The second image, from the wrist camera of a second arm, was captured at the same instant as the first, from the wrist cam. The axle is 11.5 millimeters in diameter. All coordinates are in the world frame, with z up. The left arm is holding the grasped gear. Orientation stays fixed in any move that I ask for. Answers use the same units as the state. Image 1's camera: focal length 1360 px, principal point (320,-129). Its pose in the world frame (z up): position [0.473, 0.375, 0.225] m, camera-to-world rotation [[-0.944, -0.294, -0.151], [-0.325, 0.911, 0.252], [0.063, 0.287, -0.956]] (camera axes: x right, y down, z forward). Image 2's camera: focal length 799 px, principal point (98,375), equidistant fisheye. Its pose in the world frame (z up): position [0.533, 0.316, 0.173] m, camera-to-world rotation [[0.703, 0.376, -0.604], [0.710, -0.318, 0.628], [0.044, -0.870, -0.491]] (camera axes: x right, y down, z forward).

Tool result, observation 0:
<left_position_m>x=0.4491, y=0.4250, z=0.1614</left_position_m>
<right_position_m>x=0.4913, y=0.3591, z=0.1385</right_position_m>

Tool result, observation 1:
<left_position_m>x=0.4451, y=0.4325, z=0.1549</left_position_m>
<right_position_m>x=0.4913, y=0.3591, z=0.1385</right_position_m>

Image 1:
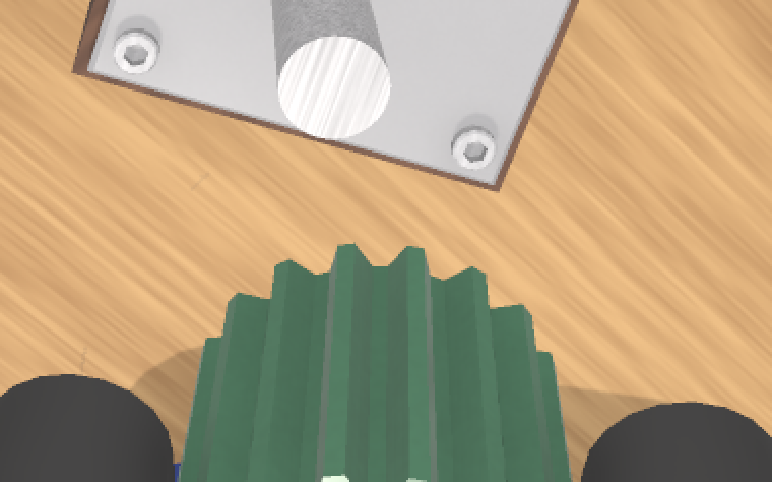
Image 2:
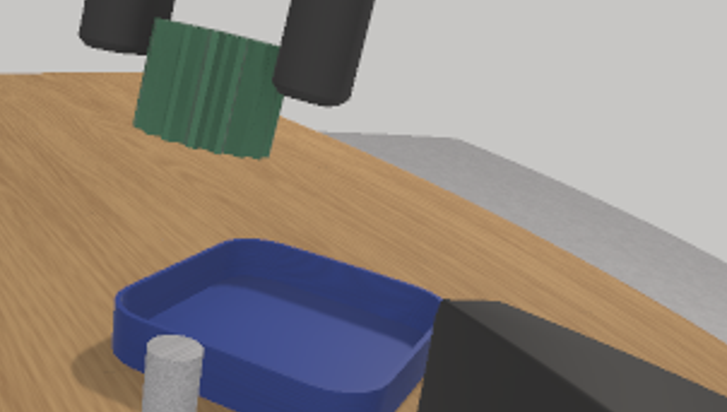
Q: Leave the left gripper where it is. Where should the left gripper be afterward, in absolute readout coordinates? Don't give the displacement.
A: x=0.4451, y=0.4325, z=0.1549
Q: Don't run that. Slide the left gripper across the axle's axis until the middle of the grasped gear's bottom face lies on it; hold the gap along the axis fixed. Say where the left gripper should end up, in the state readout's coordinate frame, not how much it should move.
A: x=0.4464, y=0.4288, z=0.1549
